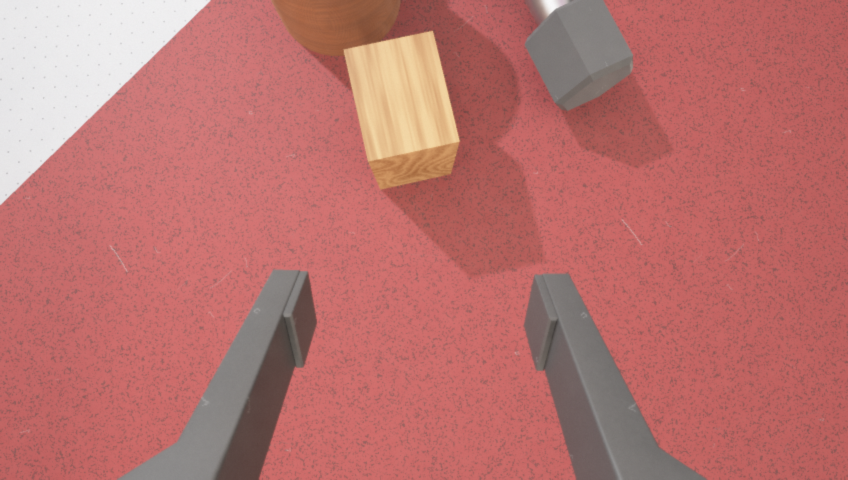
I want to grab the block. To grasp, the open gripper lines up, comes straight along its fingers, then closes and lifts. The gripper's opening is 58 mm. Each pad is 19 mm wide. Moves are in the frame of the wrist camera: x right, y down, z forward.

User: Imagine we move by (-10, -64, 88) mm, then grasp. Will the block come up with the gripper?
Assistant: No.

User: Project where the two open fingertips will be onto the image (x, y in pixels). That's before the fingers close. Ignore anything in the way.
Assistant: (342, 139) and (462, 141)

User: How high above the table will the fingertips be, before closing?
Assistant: 62 mm

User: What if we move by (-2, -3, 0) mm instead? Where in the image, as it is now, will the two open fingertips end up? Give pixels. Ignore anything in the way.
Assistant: (306, 286) and (521, 289)

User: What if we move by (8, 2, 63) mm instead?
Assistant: (372, 280) and (509, 282)

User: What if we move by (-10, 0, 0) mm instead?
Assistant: (275, 297) and (490, 300)

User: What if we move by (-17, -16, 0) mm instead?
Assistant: (249, 237) and (464, 240)
